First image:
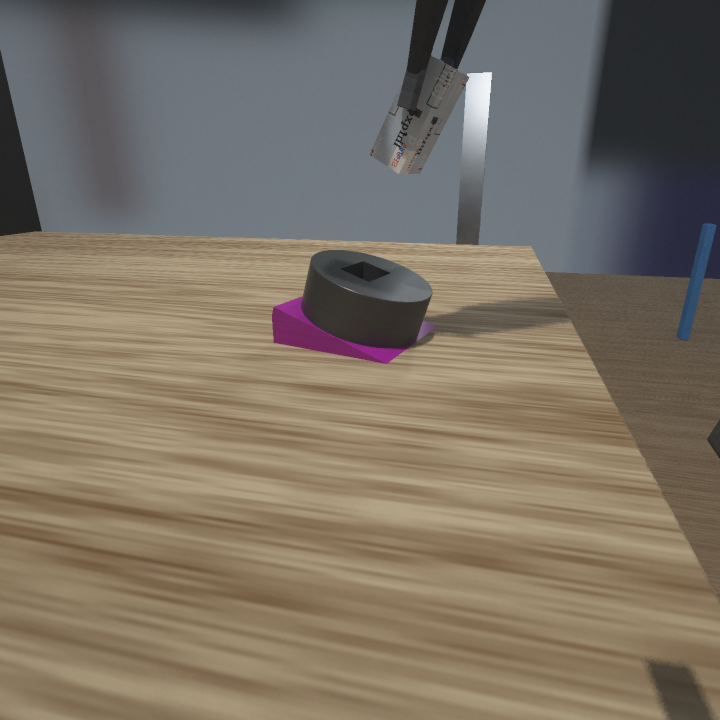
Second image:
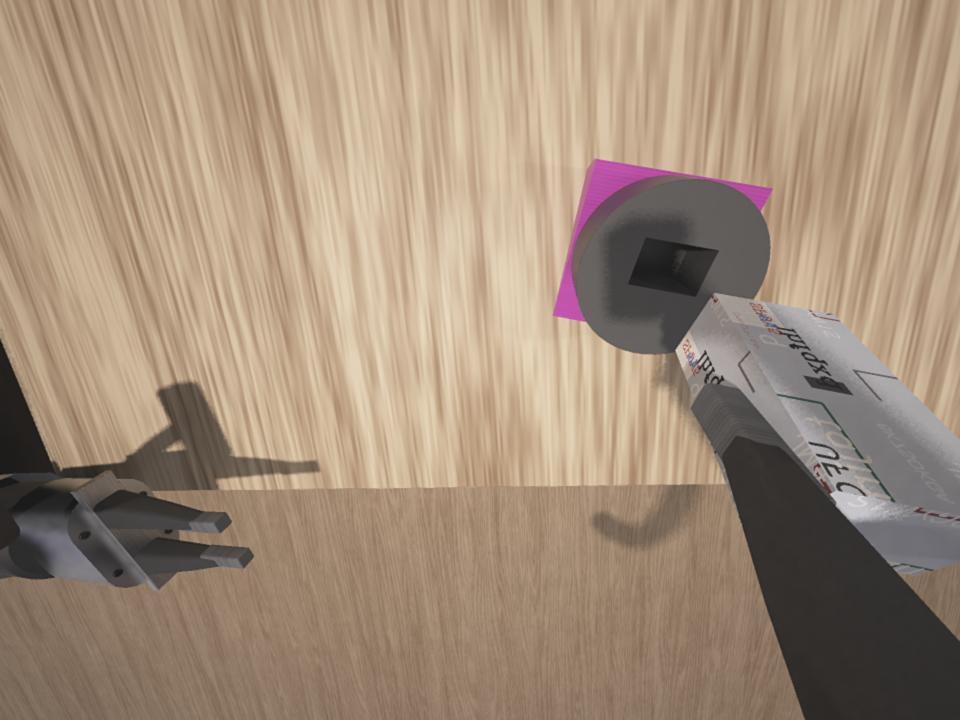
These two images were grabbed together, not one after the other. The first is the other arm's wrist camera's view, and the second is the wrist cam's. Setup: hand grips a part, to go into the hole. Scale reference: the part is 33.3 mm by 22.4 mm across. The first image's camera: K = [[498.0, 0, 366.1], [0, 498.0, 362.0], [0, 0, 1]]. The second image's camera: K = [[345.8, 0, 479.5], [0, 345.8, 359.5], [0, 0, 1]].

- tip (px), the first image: (395, 164)
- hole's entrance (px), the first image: (366, 271)
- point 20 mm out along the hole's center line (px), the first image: (373, 243)
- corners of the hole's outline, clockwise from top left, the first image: (339, 268), (363, 261), (390, 273), (368, 282)
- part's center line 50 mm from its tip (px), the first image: (435, 81)
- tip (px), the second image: (748, 333)
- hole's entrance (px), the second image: (671, 268)
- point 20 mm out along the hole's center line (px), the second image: (686, 281)
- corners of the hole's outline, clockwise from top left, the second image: (645, 237), (719, 250), (695, 296), (627, 284)
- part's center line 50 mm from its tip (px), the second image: (846, 485)
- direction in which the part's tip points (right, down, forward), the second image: [0.16, -0.67, 0.72]
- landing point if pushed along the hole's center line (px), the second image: (671, 267)
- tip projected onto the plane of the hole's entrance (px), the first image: (366, 271)
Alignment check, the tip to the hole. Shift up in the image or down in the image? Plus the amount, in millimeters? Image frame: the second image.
0.0 mm
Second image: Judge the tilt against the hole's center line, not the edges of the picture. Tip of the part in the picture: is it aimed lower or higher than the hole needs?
higher
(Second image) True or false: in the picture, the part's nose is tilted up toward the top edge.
True
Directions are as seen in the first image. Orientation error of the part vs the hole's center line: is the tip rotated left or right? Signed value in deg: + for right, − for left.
-11
